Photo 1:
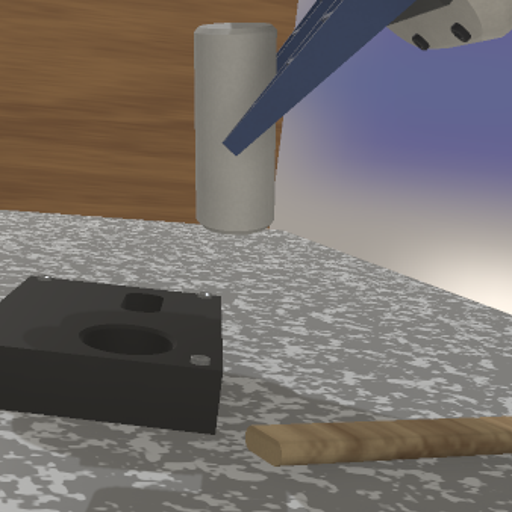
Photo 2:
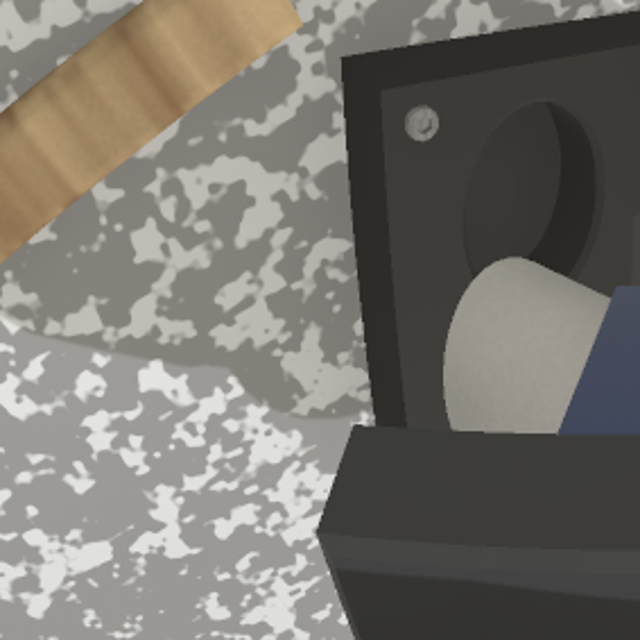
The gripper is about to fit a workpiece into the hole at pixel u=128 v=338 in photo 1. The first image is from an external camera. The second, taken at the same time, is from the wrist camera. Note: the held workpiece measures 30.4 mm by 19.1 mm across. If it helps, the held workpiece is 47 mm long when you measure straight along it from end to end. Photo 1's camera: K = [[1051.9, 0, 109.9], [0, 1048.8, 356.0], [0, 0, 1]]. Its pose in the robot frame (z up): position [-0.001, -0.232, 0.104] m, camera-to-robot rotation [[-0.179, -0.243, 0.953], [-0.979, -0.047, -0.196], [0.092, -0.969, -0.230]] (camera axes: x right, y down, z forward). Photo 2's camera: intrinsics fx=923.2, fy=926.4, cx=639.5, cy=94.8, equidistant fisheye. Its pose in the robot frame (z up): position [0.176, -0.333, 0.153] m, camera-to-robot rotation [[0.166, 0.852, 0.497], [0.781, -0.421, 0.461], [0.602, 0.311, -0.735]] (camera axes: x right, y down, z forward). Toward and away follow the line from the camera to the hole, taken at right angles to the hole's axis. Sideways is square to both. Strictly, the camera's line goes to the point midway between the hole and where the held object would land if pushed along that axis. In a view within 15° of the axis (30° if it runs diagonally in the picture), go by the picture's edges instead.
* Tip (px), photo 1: x=234, y=221
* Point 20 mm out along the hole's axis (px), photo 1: x=135, y=261
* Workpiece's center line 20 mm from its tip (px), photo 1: x=234, y=140
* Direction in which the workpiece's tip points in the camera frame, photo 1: [0.04, 0.94, 0.34]
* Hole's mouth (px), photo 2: x=536, y=211
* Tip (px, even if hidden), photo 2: x=510, y=374
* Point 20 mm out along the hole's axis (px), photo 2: x=613, y=270
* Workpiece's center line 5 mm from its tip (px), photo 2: x=536, y=391
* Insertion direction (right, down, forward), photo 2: [-0.60, -0.31, 0.74]
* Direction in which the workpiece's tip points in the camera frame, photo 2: [-0.70, -0.17, 0.70]
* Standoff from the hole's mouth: 3.2 cm
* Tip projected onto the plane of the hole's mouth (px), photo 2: x=395, y=250
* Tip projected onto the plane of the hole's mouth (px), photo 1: x=219, y=348

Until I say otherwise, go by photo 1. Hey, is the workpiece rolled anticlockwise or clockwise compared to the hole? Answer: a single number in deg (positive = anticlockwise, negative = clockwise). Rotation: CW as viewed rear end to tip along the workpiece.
+4

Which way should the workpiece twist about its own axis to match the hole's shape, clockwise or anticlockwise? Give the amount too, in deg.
4° clockwise

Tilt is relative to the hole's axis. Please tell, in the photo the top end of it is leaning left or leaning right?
left

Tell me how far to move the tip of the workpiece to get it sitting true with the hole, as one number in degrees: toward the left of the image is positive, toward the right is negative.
7°

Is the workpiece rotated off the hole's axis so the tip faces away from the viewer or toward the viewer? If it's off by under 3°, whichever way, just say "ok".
Away

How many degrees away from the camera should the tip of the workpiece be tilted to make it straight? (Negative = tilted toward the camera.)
-7°

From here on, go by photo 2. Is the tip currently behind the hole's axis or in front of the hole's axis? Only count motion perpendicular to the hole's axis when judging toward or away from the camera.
In front

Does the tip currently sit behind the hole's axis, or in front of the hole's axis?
In front
